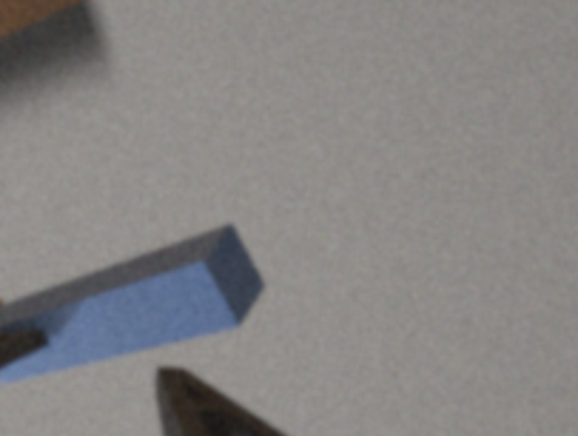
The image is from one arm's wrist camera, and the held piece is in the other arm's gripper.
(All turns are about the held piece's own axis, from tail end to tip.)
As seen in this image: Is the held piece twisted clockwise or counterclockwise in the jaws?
counterclockwise
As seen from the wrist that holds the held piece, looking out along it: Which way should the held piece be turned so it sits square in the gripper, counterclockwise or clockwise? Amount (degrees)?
16 degrees counterclockwise
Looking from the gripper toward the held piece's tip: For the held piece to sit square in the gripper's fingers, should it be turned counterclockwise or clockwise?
counterclockwise
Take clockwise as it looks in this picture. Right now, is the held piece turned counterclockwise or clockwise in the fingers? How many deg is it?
16 degrees counterclockwise
